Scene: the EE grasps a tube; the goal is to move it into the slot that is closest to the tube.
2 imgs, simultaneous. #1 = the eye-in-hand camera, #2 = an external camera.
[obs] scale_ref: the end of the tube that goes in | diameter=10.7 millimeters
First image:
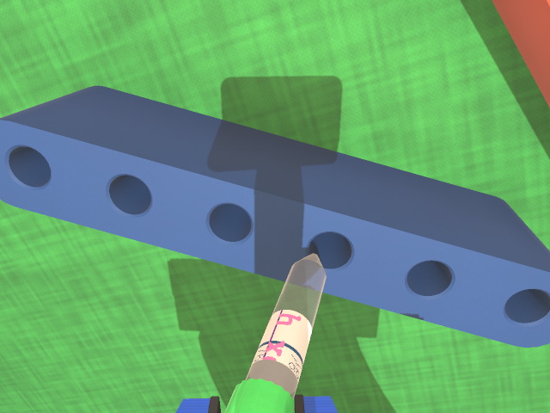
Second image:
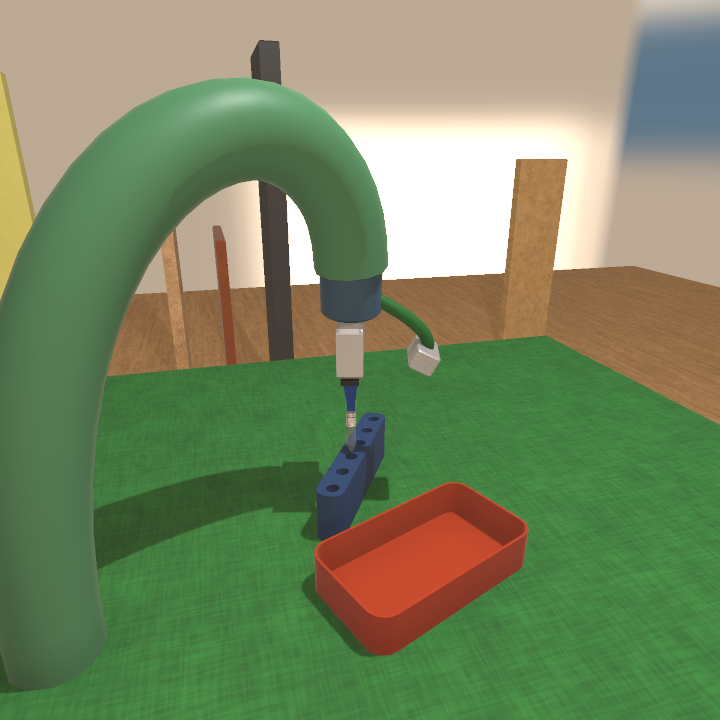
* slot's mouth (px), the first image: (329, 252)
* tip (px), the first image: (314, 257)
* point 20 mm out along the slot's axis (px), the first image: (330, 291)
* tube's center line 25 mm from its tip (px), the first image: (296, 309)
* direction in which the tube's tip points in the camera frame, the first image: [0.27, -0.44, 0.86]
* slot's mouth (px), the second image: (351, 455)
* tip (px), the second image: (351, 451)
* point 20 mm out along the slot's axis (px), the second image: (351, 440)
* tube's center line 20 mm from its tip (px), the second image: (351, 435)
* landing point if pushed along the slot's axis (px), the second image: (351, 453)
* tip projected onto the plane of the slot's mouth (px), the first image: (314, 251)
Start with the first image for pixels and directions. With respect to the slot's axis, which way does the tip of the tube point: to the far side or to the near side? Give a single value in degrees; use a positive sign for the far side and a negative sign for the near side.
-0.2
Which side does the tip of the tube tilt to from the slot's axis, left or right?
right
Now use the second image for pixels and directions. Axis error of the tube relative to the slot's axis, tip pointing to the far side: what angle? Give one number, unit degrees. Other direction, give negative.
-8.7
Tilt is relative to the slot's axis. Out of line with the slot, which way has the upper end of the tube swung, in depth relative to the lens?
Away from the lens
